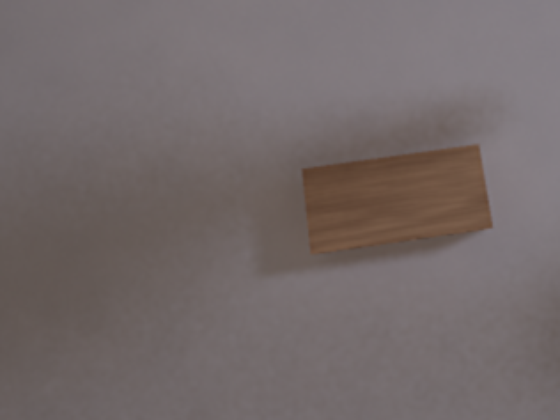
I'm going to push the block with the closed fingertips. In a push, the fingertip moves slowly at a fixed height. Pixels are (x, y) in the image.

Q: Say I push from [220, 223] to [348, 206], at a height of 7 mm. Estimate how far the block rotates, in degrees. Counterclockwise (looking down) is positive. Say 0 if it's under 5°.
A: 0
